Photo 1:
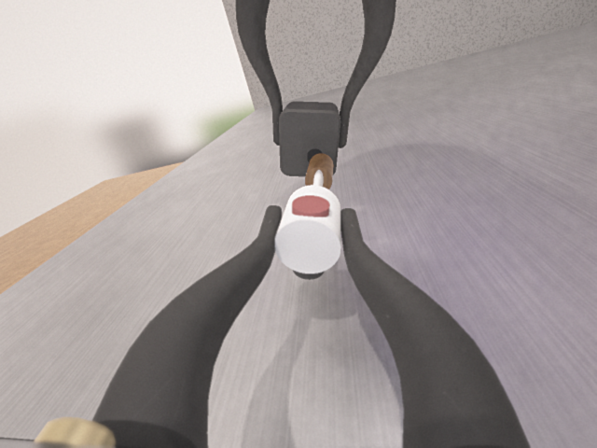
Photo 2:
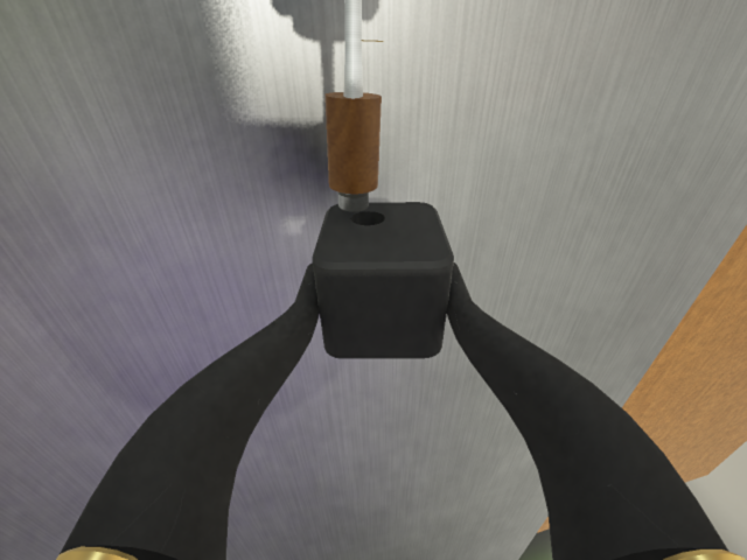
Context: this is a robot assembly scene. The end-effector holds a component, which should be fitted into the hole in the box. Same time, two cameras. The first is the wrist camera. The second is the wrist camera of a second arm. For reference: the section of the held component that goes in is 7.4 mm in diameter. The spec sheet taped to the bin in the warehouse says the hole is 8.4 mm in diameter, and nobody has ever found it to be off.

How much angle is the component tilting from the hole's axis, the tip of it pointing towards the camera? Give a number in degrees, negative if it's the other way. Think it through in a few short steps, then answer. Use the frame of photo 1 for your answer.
If it were straight, the component would be seen about 19° from end-on
It's seen about 19° from end-on
Its rear end leans 19 - 19 = 0°
Answer: 0

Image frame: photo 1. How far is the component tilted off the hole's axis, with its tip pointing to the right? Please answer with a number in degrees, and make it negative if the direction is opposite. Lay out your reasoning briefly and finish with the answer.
Tip at (321, 162)
50 mm back along its center line: (313, 211)
If it were straight, that would be at (320, 212)
The difference has a component of 7.3 px to the left
At about 2.96 px/mm, that's 7.3 / 2.96 = 2.5 mm
Its rear end leans asin(2.5 / 50) = 3° that way, so its tip points to the right
Answer: 3

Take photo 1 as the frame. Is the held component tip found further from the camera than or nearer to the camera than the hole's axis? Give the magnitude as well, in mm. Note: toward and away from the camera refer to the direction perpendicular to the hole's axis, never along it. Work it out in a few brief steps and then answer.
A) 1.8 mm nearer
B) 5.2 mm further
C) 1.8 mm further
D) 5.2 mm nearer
Photo 1: tip at (321, 162), hole at (314, 157)
Photo 2: tip at (353, 206), hole at (368, 218)
Let g be the gap along the axis, d the offset away from photo 1's camera, and s the offset to the right in photo 1
s ≈ 3.5 mm
In photo 1 it looks 2.3 mm out along the axis: 0.31 g + 0.95 d - 0.04 s = 2.3
In photo 2 it looks 3.0 mm out along the axis: 0.91 g + 0.41 d + 0.01 s = 3.0
Solving: g = 2.5 mm, d = 1.8 mm
Answer: C
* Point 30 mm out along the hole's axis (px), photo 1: (312, 180)
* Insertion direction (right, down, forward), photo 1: [0.08, -0.53, 0.84]
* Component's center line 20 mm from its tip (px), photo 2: (353, 116)
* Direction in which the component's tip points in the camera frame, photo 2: [-0.03, 0.82, 0.57]
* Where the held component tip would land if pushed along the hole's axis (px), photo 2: (354, 215)
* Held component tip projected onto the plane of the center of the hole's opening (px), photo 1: (321, 160)
